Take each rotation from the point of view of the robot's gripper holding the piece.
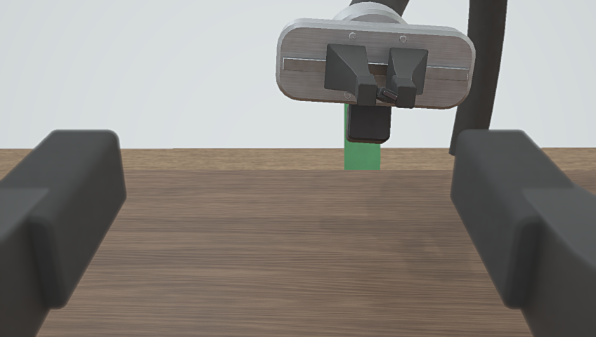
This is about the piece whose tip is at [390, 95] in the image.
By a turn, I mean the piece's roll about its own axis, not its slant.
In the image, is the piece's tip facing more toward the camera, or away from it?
Toward

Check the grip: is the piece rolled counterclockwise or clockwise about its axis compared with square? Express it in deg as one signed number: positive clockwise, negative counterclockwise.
-23
